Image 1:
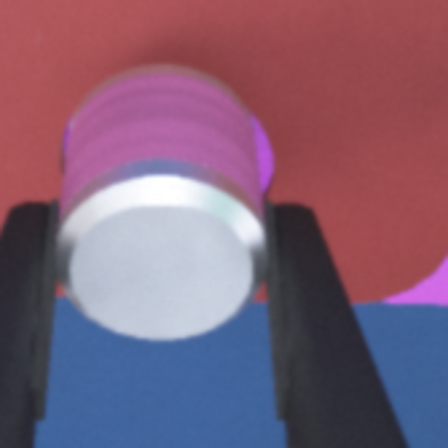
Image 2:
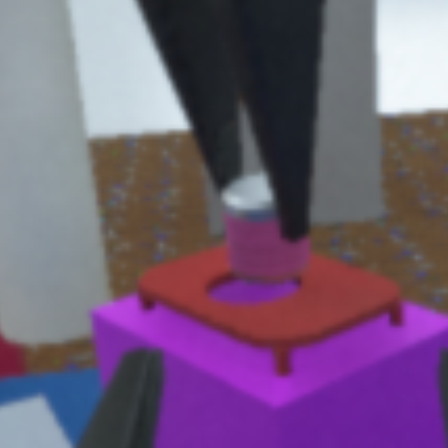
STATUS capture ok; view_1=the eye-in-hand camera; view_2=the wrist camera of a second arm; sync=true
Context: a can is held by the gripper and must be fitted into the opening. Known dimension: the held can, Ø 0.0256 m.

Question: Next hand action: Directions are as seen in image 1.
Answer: Swing the can's tail end 6 degrees left and 2 degrees toward the camera, pivoting on its leading end. Shift the can 6.9 mm away from the camera. Then guide it straight in.
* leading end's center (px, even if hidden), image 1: [162, 135]
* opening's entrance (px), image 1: [165, 167]
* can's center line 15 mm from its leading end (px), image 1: [161, 203]
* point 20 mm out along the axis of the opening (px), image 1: [150, 251]
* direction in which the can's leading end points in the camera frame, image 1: [-0.02, -0.58, 0.81]
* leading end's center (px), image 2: [270, 270]
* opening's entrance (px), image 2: [253, 284]
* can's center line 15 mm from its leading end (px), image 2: [267, 227]
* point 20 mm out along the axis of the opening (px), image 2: [247, 224]
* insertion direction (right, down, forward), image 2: [0.05, 0.92, 0.38]
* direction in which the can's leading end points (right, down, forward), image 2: [0.03, 0.87, 0.49]
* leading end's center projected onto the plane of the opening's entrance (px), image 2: [270, 278]
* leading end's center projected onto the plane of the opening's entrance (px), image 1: [164, 125]
